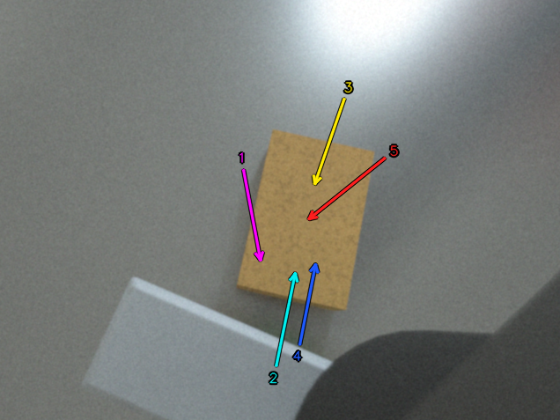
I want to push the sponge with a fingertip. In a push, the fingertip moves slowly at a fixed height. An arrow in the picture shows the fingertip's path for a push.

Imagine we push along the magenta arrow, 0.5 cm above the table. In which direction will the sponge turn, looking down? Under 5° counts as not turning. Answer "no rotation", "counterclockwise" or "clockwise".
counterclockwise

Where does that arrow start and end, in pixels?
From (243, 170) to (260, 259)
